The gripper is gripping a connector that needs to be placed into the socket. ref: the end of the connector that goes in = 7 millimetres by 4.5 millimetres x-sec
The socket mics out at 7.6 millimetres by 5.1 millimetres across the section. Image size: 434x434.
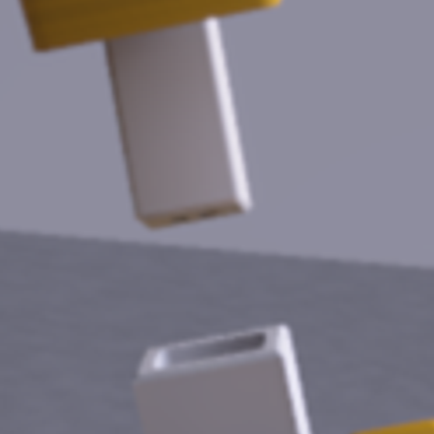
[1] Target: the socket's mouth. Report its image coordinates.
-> [210, 349]
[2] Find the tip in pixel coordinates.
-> [194, 216]
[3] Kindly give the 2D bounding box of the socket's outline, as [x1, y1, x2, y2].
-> [152, 330, 267, 369]
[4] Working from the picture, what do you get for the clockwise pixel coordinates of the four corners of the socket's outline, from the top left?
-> [159, 350], [267, 330], [264, 349], [152, 369]
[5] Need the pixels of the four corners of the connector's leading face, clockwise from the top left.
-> [134, 221], [242, 201], [252, 212], [147, 231]
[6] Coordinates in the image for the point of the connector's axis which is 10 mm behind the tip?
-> [166, 66]
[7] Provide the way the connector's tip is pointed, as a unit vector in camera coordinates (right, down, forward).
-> [0.18, 0.98, -0.04]
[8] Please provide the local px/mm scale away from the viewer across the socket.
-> 3.4
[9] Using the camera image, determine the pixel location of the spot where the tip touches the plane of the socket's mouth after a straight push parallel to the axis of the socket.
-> [225, 359]
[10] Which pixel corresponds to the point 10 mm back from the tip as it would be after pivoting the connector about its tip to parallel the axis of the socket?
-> [161, 63]
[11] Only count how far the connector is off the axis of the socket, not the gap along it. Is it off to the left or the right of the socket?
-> right
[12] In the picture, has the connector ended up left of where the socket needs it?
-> No
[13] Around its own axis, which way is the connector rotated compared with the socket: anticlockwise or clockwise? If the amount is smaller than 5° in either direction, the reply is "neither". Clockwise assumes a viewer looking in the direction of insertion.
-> neither
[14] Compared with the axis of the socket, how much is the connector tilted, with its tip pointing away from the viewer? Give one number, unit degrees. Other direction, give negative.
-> -20
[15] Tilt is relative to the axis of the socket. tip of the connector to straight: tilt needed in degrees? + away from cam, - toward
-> +20°
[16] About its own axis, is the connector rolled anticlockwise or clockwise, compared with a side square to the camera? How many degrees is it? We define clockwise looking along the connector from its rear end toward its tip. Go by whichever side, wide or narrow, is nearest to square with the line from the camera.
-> Clockwise, 8°
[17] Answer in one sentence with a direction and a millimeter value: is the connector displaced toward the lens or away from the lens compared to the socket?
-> It is displaced 3.6 mm toward the lens.
